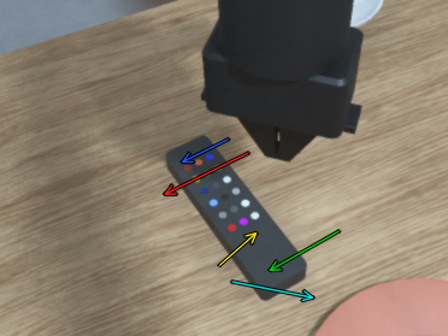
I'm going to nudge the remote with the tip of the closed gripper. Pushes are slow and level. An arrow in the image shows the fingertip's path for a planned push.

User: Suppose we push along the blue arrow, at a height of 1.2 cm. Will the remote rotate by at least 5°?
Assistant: Yes
